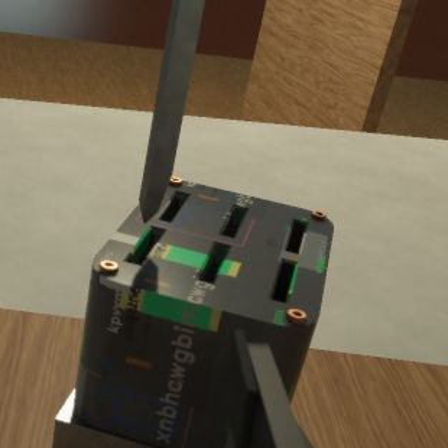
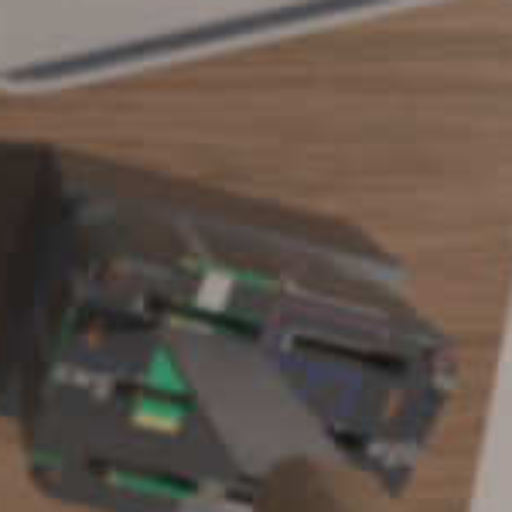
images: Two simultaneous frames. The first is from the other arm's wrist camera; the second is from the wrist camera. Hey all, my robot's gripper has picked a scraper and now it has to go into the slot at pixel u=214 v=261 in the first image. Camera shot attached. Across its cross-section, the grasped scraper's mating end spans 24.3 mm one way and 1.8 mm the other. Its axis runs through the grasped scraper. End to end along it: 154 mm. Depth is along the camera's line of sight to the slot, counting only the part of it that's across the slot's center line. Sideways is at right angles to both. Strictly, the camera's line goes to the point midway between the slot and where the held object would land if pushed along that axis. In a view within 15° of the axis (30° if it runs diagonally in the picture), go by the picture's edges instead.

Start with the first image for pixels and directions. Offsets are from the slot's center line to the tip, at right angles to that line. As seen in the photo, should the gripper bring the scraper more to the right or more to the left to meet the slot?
It should bring it more to the right.

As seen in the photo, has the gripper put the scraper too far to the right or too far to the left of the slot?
It has put it too far to the left.

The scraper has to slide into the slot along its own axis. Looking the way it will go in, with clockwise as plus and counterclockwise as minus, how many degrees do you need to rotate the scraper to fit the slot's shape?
-2.7°

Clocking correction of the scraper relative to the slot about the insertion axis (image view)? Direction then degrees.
CCW 2.7 deg

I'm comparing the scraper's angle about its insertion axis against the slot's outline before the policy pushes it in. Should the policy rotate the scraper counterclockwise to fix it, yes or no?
Yes.
